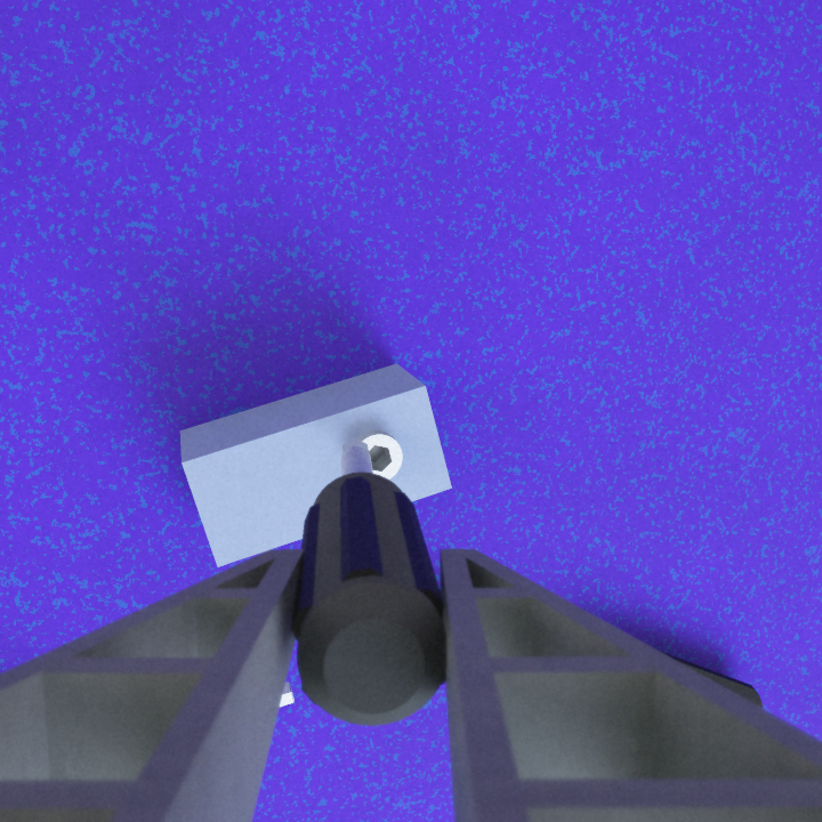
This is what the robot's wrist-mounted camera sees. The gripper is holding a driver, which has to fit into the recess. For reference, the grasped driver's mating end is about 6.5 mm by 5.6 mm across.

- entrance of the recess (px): (378, 458)
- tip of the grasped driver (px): (355, 451)
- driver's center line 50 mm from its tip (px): (360, 511)
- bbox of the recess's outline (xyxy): [364, 445, 391, 471]
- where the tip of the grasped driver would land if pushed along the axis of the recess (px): (352, 447)
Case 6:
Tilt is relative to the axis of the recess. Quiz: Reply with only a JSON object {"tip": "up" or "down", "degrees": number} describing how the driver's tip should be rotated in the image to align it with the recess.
{"tip": "up", "degrees": 3.8}
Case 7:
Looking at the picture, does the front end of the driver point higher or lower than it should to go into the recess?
lower
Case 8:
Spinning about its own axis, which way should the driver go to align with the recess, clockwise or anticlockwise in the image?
It should go anticlockwise.
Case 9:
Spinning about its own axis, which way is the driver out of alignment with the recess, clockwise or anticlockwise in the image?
It's out clockwise.
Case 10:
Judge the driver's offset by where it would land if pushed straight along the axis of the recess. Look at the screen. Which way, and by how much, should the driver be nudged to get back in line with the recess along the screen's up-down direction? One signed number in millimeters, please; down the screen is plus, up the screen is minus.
+3 mm
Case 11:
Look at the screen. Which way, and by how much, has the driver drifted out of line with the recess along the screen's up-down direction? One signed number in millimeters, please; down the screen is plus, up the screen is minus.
-3 mm
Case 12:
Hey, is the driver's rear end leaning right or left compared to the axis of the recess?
left
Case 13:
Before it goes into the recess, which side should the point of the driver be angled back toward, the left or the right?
It should be angled back toward the left.
